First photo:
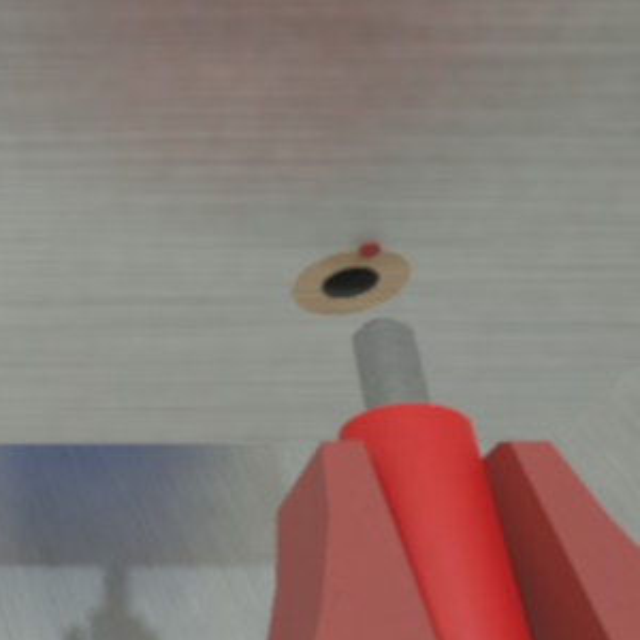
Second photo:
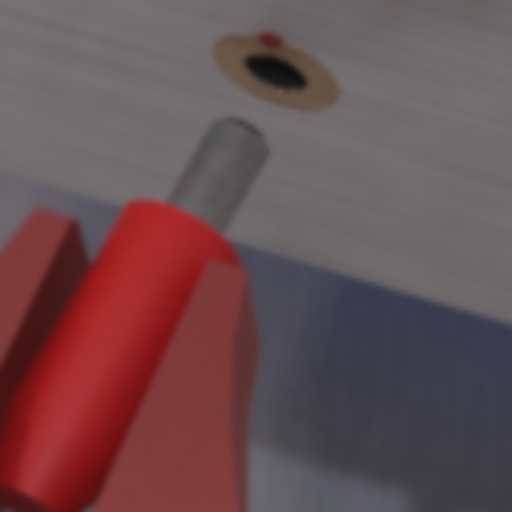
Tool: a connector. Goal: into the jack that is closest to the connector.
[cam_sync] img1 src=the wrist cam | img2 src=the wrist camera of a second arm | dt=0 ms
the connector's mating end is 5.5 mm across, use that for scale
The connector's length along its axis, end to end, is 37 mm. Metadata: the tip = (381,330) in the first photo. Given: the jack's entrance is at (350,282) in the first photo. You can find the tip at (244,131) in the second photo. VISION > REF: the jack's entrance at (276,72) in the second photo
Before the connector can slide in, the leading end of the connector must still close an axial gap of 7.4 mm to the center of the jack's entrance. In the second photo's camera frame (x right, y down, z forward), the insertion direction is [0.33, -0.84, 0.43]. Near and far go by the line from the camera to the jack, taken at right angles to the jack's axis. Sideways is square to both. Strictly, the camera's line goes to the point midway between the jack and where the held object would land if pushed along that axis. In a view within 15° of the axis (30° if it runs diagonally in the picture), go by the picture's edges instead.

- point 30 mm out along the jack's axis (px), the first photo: (448,578)
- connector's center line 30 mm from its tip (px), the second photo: (71,432)
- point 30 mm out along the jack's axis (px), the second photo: (145,378)
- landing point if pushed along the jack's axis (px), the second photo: (275,58)
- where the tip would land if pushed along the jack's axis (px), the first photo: (359,268)
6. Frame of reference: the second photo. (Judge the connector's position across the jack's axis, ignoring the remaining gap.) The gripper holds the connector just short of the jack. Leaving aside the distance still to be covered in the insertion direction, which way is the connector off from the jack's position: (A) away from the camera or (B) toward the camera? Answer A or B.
B
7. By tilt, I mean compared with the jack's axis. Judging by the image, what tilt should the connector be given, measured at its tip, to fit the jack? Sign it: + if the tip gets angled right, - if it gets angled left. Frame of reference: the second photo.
-6°
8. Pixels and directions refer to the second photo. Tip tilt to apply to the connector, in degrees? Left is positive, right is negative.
+6°
